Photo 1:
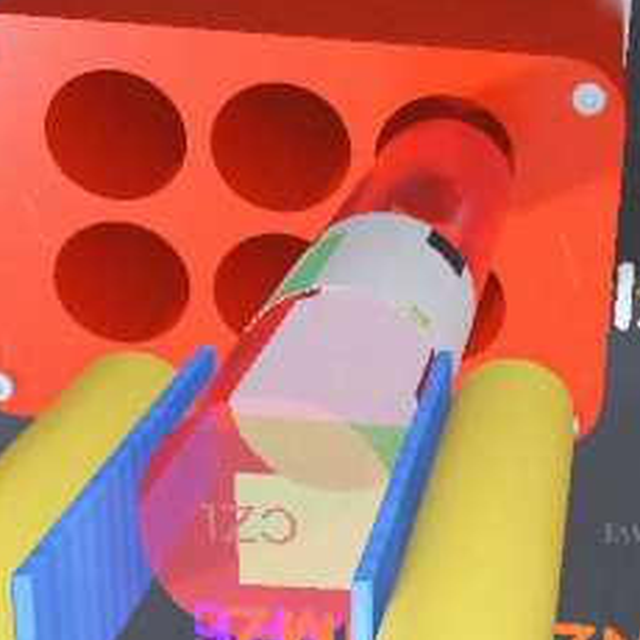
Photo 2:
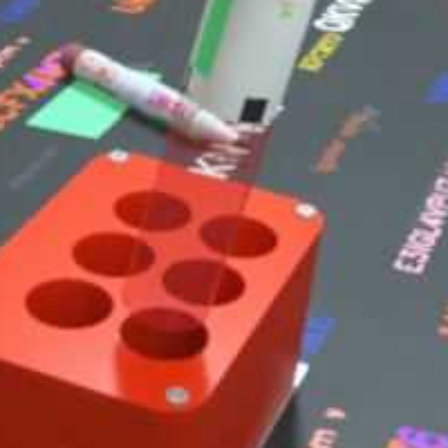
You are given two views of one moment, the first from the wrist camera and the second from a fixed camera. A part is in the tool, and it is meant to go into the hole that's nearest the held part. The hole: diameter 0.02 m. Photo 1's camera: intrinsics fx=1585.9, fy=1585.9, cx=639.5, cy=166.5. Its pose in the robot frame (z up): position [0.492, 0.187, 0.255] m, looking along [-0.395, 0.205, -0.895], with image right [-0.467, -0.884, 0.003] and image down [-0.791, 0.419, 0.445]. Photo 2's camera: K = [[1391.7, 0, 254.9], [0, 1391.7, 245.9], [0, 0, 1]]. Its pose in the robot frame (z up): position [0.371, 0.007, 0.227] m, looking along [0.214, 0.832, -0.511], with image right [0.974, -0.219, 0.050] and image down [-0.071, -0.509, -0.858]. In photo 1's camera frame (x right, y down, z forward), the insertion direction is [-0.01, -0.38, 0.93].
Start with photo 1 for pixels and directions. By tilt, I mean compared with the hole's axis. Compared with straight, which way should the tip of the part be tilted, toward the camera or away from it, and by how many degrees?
Toward the camera, 9°
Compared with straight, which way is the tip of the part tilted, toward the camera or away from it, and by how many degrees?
Away from the camera, 9°
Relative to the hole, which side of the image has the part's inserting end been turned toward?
Right
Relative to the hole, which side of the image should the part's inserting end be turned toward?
Left
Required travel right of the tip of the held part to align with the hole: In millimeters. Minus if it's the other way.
-1
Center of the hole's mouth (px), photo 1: [444, 160]
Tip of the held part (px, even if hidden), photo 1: [443, 185]
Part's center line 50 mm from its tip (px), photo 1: [388, 291]
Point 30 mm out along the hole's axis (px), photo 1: [419, 250]
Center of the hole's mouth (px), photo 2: [164, 333]
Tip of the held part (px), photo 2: [164, 305]
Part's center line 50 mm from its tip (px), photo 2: [226, 111]
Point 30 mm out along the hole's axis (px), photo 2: [176, 217]
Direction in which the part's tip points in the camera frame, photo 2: [-0.28, 0.79, 0.54]
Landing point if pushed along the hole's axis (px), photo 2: [161, 334]
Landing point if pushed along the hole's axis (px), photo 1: [449, 164]
